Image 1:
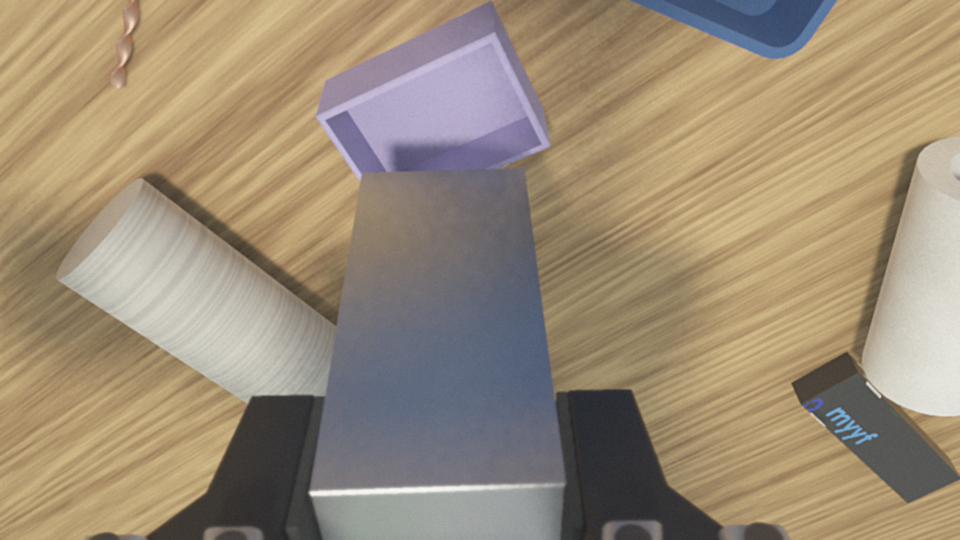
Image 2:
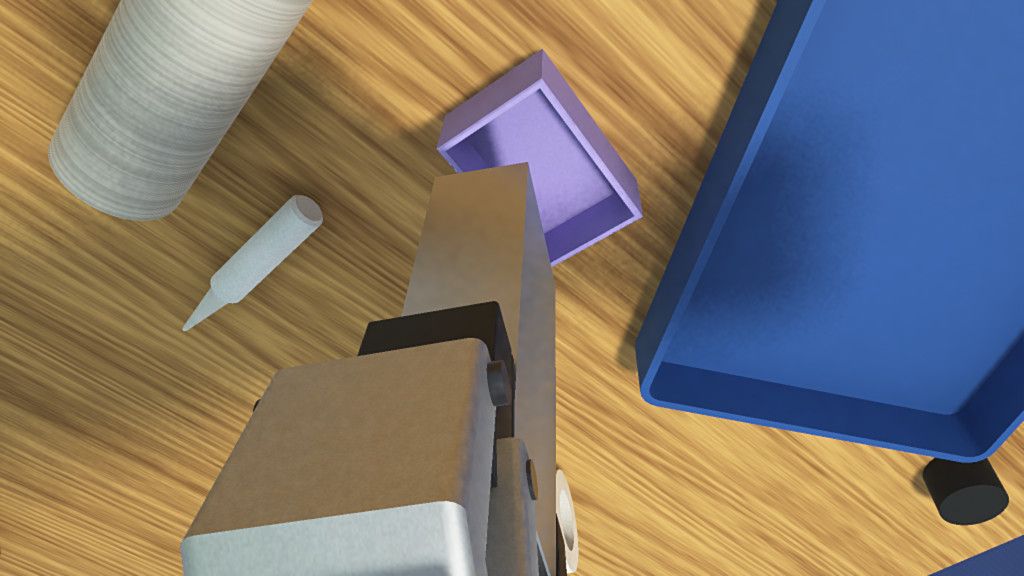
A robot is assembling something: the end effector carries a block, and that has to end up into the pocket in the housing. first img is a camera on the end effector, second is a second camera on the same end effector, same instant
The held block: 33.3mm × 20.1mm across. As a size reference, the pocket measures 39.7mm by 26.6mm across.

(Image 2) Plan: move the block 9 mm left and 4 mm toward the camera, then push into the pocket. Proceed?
No. That move goes the wrong way. Twist the block 24 deg counterclockwise, as seen from its rear end. Shift the block 9 mm right and 4 mm toward the camera. Then push it straight in.

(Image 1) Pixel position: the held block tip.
(445, 210)

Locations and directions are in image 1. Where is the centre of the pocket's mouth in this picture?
(435, 132)

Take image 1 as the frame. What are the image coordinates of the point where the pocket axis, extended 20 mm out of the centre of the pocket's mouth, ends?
(433, 181)

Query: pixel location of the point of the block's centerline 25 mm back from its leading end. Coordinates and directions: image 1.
(444, 285)

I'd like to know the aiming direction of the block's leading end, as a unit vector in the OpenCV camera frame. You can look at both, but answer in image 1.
[-0.03, -0.63, 0.78]

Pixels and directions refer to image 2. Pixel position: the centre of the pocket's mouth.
(542, 184)

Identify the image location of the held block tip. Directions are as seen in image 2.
(498, 233)

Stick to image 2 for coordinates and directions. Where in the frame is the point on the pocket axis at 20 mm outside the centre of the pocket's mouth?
(541, 231)

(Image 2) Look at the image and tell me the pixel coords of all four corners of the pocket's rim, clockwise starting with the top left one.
(445, 151), (539, 88), (634, 216), (544, 266)

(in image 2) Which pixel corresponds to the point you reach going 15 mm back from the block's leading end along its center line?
(494, 273)

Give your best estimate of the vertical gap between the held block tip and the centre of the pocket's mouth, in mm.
15 mm

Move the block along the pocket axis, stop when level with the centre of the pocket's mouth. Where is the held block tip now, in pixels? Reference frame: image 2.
(501, 198)

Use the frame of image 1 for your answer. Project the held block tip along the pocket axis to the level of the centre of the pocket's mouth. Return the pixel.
(446, 171)

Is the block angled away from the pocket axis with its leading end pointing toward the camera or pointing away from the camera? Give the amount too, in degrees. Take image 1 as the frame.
0 deg

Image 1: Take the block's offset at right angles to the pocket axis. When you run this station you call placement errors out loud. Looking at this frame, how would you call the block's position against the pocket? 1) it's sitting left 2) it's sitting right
2

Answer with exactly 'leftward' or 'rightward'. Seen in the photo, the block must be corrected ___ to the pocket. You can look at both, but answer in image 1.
leftward
